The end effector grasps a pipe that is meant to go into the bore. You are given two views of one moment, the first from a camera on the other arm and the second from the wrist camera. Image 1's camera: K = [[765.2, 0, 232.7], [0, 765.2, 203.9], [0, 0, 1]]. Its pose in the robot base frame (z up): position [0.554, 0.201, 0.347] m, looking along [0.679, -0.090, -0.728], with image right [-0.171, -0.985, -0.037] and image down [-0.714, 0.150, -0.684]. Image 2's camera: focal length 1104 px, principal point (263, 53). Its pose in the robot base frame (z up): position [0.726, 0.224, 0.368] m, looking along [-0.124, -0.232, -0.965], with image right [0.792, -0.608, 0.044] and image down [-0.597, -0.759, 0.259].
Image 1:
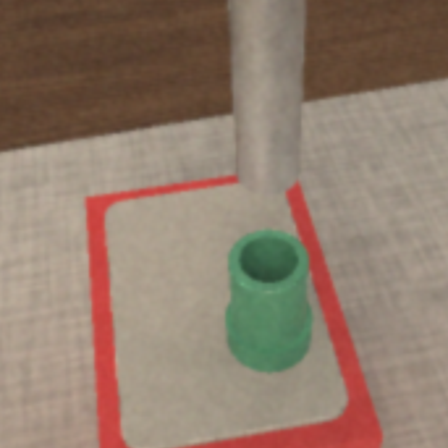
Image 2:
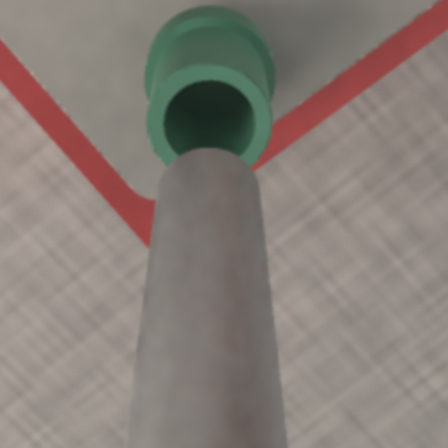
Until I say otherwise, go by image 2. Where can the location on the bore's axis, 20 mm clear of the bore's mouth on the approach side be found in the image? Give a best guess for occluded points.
(209, 163)
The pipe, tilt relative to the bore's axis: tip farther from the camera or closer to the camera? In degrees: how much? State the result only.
0°
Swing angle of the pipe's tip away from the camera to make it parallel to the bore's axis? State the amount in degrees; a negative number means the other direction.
0
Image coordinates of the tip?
(208, 196)
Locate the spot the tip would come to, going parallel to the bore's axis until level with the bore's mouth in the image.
(209, 123)
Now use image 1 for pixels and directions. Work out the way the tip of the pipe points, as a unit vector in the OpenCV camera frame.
[0.04, 0.68, 0.73]
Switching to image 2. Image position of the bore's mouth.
(209, 123)
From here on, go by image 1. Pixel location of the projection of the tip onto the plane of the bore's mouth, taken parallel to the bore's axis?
(268, 259)
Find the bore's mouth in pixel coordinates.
(268, 259)
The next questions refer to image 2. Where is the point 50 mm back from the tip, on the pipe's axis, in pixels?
(206, 378)
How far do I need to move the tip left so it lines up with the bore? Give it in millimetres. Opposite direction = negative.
-0.1
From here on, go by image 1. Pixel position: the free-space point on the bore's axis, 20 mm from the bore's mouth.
(268, 210)
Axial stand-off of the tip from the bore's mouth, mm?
33.8 mm
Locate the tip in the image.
(267, 172)
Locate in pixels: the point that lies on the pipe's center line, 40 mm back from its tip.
(267, 34)
